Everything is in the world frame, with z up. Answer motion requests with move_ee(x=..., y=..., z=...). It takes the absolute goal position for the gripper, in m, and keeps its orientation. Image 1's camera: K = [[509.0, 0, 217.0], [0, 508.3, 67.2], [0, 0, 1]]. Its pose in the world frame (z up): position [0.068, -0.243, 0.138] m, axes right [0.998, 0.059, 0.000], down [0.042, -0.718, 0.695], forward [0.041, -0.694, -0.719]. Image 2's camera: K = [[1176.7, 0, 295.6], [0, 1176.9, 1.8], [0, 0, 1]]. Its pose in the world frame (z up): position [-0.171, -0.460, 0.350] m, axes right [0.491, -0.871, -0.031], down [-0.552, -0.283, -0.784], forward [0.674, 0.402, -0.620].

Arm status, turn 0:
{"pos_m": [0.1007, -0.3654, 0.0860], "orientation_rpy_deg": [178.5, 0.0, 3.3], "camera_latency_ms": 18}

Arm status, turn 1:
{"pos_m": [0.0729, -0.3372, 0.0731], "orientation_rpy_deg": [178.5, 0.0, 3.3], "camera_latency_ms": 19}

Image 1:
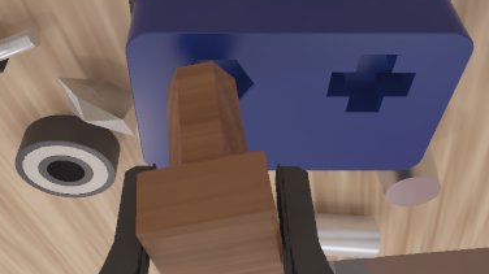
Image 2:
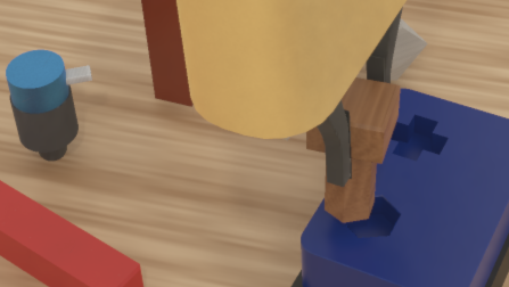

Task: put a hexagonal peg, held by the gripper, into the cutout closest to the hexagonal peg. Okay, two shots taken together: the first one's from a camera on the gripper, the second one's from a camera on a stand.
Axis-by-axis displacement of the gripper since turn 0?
[-0.0278, 0.0282, -0.0129]
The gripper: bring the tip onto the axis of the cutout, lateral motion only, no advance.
move_ee(x=0.0771, y=-0.3432, z=0.0731)
